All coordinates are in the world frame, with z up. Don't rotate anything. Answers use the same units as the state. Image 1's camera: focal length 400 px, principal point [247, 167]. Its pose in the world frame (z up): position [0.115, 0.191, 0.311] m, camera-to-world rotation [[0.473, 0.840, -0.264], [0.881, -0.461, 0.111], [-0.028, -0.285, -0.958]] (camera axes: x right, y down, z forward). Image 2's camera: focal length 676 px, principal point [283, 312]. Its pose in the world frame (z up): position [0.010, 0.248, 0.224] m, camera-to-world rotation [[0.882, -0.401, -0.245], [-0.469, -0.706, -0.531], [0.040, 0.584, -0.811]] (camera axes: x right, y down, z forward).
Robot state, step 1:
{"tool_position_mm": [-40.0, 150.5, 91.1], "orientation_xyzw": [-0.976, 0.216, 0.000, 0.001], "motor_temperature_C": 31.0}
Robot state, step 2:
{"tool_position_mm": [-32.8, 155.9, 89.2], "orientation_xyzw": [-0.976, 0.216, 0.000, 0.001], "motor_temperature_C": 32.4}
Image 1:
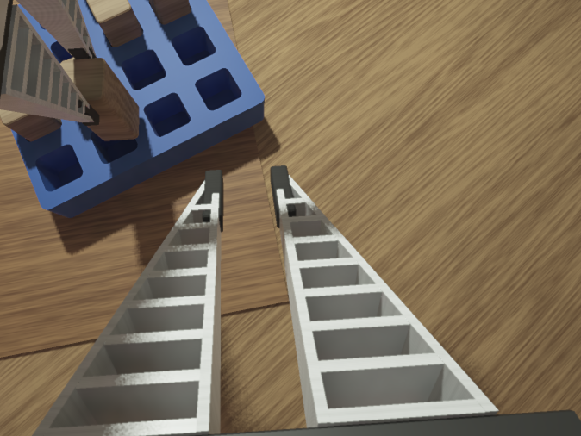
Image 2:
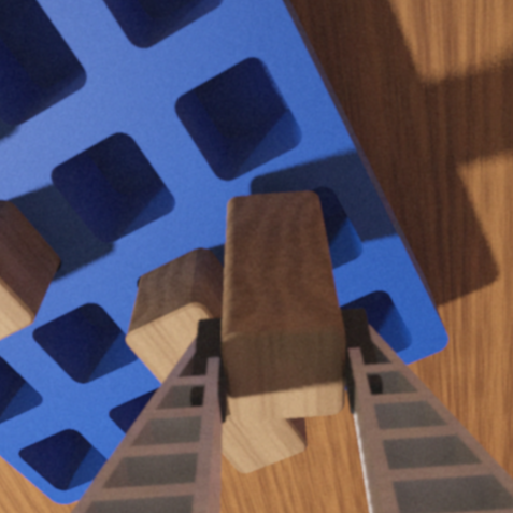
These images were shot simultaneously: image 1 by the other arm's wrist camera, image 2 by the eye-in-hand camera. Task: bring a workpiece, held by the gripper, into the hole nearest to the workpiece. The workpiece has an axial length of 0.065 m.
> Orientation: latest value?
[-0.976, 0.216, 0.000, 0.001]
